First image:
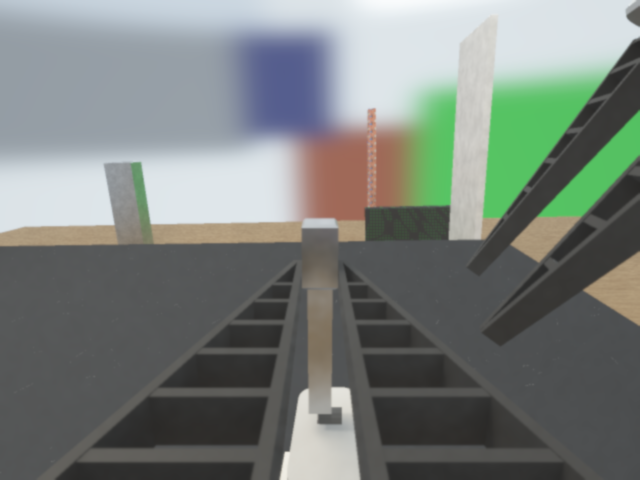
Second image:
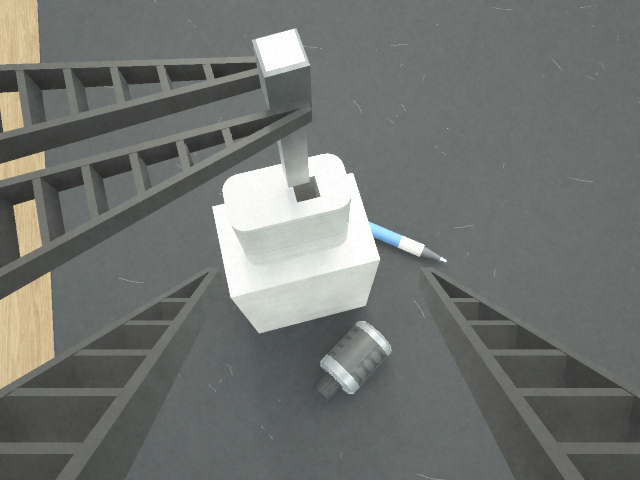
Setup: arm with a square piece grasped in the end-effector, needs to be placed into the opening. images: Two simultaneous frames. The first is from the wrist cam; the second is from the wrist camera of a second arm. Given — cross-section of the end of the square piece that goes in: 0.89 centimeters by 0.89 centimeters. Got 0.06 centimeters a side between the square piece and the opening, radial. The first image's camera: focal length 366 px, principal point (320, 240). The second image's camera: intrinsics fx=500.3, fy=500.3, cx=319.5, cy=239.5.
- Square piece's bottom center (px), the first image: (319, 406)
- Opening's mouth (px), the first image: (329, 415)
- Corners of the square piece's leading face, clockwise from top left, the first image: (309, 398), (330, 398), (331, 414), (308, 414)
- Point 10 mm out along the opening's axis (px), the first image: (329, 394)
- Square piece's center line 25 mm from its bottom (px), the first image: (319, 351)
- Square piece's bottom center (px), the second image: (295, 175)
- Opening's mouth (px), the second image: (306, 188)
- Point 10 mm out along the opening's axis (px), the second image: (304, 178)
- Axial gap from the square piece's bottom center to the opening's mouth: 7 mm
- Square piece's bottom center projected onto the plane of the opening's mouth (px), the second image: (296, 182)
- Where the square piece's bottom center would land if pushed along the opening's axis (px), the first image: (320, 420)
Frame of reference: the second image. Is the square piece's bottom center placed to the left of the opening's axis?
Yes
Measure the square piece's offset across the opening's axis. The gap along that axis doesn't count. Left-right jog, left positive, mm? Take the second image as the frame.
-4 mm
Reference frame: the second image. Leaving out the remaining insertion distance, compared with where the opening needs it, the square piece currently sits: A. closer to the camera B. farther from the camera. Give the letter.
B
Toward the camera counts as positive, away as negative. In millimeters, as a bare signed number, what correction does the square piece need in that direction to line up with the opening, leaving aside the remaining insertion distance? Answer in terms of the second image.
3
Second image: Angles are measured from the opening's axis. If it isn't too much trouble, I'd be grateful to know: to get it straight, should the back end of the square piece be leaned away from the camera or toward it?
Away
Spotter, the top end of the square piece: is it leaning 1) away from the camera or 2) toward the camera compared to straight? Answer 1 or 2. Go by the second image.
2
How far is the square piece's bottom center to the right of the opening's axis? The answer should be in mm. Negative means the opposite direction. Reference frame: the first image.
-4
